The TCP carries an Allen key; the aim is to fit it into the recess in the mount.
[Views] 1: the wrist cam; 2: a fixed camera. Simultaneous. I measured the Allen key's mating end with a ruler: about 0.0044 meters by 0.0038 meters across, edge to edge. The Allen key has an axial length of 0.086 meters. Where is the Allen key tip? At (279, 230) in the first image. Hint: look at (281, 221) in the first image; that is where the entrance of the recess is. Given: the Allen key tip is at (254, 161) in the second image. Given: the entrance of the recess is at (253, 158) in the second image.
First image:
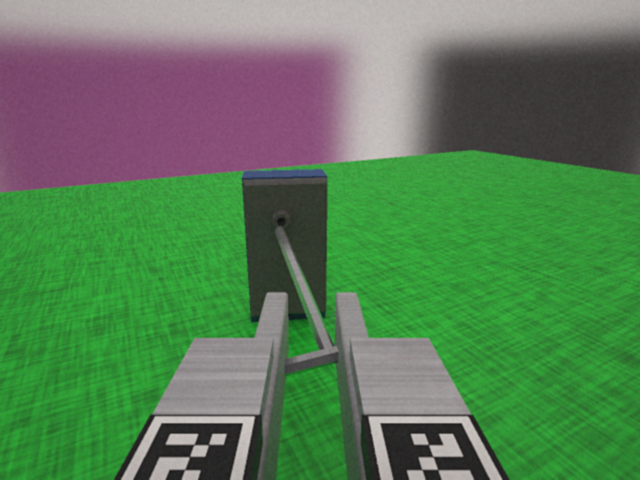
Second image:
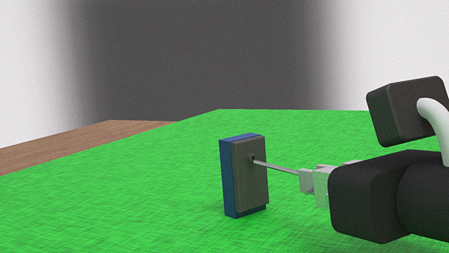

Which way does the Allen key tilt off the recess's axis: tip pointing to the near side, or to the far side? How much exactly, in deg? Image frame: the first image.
6° to the near side
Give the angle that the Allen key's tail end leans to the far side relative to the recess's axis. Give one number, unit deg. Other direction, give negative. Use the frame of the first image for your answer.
6
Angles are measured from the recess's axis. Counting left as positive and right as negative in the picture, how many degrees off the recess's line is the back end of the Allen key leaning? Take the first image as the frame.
-7°
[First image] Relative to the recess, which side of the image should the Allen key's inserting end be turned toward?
Right
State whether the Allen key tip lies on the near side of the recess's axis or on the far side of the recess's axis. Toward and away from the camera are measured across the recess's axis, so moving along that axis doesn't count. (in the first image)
far side
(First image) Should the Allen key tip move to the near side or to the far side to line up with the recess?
near side
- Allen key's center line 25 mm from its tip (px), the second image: (274, 167)
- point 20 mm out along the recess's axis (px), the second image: (267, 160)
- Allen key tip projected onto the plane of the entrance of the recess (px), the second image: (252, 161)
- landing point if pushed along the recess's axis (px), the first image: (279, 228)
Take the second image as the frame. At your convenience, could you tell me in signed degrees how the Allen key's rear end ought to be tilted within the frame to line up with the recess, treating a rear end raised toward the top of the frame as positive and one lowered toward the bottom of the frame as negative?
+2°
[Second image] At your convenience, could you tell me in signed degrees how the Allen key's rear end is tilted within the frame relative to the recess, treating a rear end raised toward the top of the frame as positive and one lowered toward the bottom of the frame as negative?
-2°
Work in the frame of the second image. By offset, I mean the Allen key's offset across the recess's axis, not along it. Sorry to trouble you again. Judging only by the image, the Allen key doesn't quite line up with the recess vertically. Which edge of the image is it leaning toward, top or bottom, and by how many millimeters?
Bottom, 3 mm
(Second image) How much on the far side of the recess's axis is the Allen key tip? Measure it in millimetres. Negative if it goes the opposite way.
0
